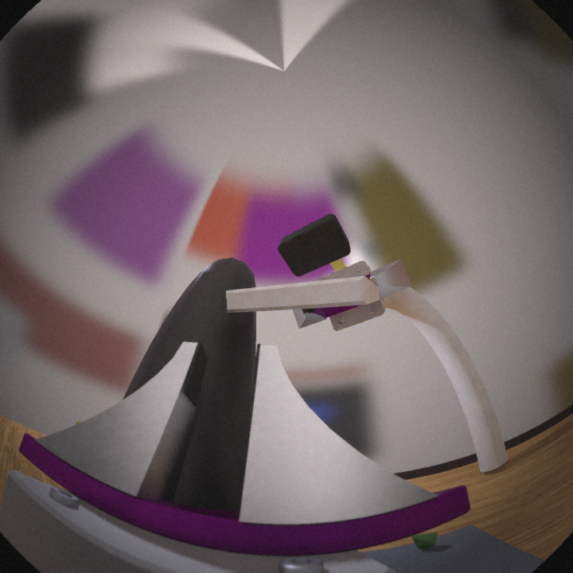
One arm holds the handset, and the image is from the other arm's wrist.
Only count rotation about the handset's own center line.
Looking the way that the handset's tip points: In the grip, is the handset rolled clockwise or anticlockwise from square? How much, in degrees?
Anticlockwise, 16 degrees
